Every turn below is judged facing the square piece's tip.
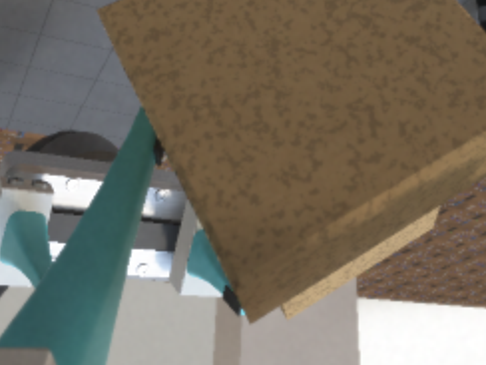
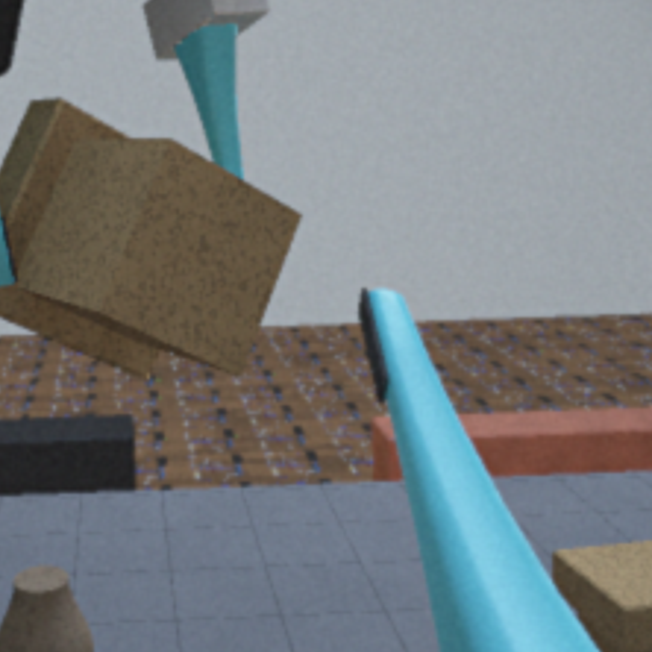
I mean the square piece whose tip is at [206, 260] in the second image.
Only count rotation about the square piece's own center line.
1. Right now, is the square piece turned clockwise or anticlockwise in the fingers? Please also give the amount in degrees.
32 deg clockwise
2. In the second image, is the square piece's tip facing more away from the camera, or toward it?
toward
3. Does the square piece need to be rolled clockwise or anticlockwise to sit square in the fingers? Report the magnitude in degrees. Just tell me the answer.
32 deg anticlockwise
